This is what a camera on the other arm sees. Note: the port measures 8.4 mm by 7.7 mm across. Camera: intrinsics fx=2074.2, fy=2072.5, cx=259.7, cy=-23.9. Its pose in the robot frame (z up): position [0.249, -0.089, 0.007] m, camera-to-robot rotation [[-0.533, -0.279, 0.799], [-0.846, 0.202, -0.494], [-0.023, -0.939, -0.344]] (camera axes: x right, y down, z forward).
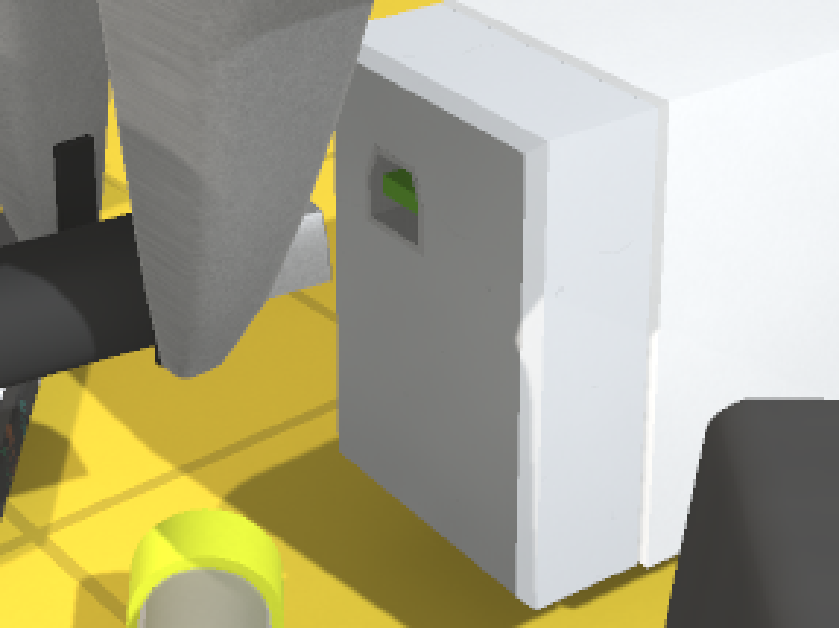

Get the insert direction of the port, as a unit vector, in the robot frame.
[0.00, -1.00, 0.00]
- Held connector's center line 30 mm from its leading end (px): (27, 309)
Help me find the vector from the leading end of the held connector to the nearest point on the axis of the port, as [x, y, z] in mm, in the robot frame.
[0.0, 0.0, 1.0]
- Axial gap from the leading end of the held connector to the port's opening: 10 mm
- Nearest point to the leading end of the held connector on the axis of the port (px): (314, 222)
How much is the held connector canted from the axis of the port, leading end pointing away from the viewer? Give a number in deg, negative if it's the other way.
-12
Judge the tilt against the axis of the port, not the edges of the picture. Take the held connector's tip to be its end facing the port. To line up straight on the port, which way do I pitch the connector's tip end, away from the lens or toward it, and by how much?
Away from the lens, 12°
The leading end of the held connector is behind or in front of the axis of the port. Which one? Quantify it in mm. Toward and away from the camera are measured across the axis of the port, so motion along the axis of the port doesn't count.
0 mm
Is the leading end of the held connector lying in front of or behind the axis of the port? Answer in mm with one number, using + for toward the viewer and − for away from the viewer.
0
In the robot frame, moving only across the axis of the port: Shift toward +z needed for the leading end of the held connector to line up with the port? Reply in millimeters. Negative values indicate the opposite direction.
1
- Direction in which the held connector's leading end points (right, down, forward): [0.93, -0.21, 0.30]
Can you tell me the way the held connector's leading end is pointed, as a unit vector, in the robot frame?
[-0.19, -0.98, 0.07]
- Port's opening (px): (394, 197)
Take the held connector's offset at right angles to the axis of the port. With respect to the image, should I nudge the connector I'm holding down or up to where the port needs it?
up
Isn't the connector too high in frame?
No
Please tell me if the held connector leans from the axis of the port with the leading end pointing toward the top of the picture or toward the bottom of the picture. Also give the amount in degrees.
Down, 2°
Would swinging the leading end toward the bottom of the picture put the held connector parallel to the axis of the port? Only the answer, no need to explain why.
No
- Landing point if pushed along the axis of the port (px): (394, 206)
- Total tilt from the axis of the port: 12°
